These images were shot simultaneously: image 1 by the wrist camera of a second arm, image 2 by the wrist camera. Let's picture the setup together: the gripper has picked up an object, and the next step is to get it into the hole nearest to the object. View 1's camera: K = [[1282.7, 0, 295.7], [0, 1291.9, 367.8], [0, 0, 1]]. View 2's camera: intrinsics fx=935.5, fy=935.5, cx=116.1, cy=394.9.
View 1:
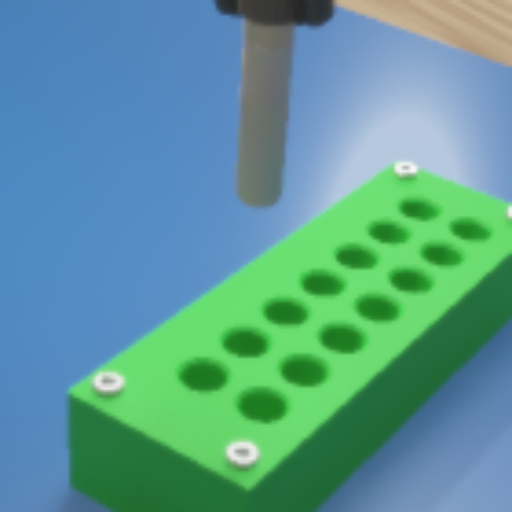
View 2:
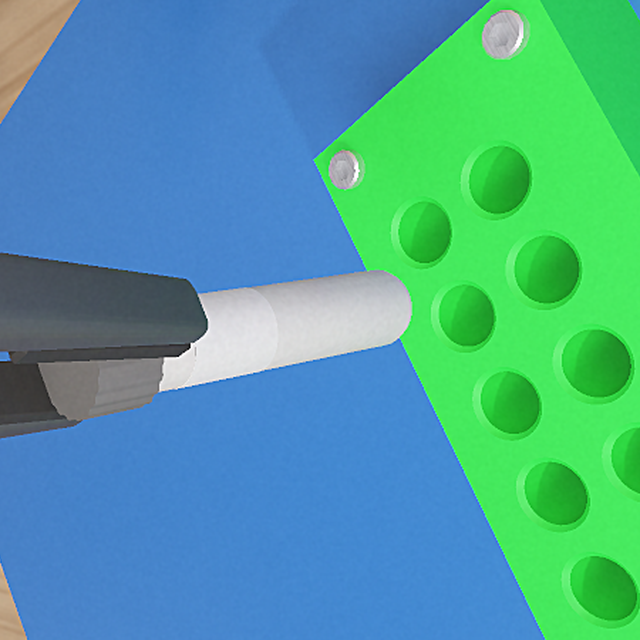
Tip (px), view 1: [258, 196]
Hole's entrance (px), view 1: [246, 341]
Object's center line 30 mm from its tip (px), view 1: [268, 47]
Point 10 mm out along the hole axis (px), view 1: [249, 300]
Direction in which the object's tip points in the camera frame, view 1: [-0.07, 0.77, 0.63]
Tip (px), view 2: [383, 306]
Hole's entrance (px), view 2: [542, 270]
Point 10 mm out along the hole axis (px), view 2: [500, 279]
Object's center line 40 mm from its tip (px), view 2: [96, 356]
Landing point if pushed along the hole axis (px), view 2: [541, 271]
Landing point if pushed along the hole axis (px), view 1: [247, 341]

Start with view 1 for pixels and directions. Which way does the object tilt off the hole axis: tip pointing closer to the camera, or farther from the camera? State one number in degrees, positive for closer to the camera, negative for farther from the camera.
-2

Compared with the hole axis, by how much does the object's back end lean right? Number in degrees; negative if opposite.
-1

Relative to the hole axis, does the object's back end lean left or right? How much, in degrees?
Left, 1°

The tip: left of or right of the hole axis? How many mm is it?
Right, 0.2 mm

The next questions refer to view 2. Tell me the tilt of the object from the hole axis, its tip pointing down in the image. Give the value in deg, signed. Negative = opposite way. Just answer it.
2

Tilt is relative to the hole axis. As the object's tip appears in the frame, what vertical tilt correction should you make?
Tip tilted up
